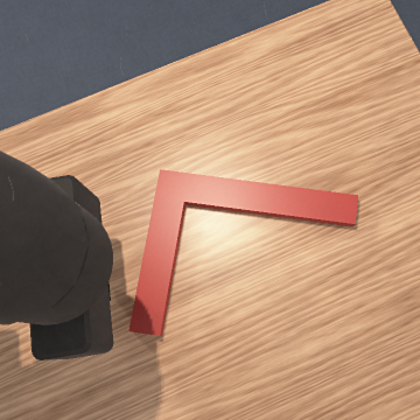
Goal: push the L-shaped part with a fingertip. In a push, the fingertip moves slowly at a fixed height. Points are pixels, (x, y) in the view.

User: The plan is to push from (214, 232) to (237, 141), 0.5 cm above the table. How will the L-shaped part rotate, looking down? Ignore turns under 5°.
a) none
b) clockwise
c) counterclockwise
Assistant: a
